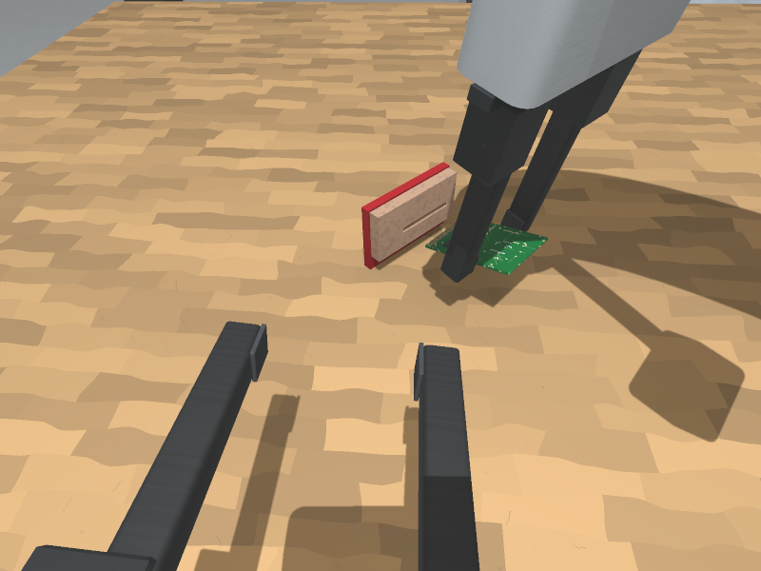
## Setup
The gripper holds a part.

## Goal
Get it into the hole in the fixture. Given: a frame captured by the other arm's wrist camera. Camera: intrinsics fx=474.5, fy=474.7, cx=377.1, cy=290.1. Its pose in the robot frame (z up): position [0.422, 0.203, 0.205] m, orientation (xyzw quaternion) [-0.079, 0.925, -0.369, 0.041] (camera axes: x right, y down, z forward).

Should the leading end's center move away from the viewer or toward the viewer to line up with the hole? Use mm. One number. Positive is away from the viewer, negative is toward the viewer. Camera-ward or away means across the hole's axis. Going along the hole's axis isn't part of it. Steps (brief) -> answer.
Leading end at (445, 231), hole at (425, 216)
Gap along the axis ≈ 19.5 mm
Pushed straight in, it lands at (421, 216)
Its miss has a component of 3.8 px toward the viewer
Scale that way ≈ 0.86 px/mm
Offset = 3.8 / 0.86 = 4.4 mm
Final answer: 4.4

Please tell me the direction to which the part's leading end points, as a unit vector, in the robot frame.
[0.80, -0.54, -0.24]

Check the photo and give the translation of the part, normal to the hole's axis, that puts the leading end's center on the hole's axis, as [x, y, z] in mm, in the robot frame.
[-2.5, -3.2, -2.3]

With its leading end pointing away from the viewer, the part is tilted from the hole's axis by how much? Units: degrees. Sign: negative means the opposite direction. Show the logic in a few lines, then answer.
If it were straight, the part would be seen about 61° from end-on
It's seen about 54° from end-on
Its tail end leans 61 - 54 = 7° toward the viewer, so its leading end points away from the viewer
Final answer: 7

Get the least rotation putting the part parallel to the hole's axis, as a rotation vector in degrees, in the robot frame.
[-9, -11, -3]

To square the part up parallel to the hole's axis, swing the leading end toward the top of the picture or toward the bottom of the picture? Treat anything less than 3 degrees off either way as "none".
Up

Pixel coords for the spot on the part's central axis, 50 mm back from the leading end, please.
(520, 253)

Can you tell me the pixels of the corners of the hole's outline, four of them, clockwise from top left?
(403, 228), (446, 201), (446, 205), (403, 231)

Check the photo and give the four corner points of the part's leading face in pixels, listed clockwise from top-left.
(424, 245), (464, 215), (464, 218), (425, 247)

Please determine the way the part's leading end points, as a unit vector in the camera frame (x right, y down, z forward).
[-0.69, -0.31, 0.65]

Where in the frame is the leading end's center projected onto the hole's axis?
(449, 231)

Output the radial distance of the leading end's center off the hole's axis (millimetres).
4.6 mm
